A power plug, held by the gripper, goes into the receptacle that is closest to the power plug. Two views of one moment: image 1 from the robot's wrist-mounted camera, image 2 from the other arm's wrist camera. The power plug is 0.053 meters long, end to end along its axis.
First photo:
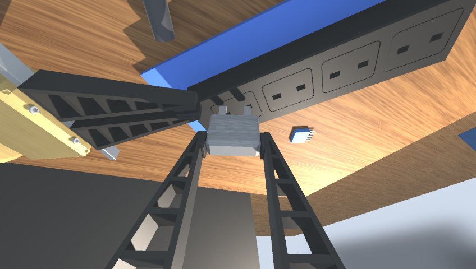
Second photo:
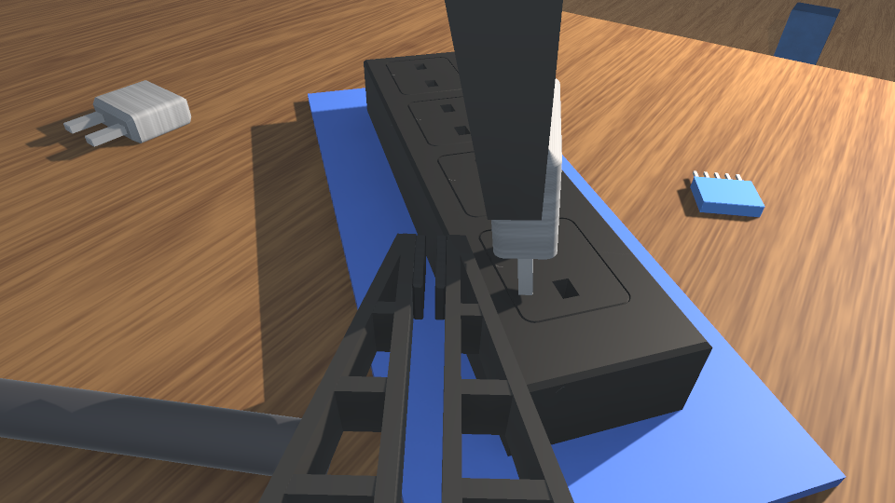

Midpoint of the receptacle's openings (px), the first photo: [237, 111]
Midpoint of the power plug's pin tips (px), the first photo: [235, 107]
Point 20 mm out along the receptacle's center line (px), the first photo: [239, 126]
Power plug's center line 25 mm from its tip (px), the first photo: [234, 125]
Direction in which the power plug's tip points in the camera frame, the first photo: [0.02, -0.70, 0.72]
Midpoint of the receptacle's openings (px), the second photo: [550, 264]
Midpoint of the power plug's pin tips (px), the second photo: [526, 260]
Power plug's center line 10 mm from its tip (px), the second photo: [526, 236]
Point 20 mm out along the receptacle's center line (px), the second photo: [559, 212]
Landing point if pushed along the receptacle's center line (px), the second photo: [525, 267]
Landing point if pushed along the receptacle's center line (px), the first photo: [234, 105]
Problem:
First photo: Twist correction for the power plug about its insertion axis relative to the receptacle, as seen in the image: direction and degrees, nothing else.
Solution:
counterclockwise 24°
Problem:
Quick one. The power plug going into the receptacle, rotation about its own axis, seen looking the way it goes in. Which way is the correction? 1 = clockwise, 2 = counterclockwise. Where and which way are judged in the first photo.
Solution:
2
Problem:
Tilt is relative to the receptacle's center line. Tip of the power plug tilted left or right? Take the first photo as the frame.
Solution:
Right
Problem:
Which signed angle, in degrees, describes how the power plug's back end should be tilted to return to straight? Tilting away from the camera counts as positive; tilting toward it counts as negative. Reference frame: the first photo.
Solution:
+7°
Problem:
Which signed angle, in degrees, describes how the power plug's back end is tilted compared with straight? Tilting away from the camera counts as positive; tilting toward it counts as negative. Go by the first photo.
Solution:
-7°
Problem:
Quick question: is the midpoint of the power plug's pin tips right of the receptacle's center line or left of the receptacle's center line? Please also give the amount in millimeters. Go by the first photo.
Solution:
Left, 2 mm
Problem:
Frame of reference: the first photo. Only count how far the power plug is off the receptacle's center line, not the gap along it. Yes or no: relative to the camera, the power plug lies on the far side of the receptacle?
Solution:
No
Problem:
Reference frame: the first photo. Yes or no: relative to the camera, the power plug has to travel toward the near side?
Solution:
No
